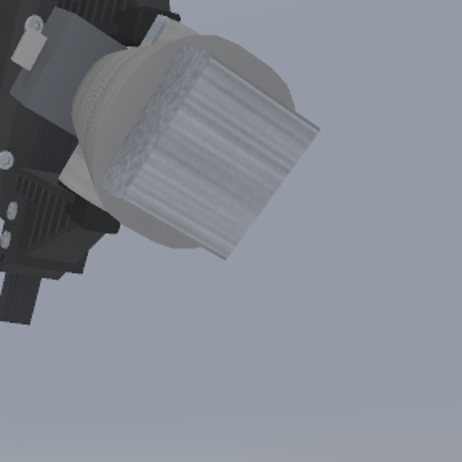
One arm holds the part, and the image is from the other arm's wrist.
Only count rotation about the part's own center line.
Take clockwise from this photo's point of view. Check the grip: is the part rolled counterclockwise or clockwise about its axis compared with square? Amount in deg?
clockwise, 17 deg

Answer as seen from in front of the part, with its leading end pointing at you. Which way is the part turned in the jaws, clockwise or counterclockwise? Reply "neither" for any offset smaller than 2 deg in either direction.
clockwise

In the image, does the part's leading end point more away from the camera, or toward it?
toward

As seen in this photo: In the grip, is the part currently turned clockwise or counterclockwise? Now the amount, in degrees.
clockwise, 17 deg
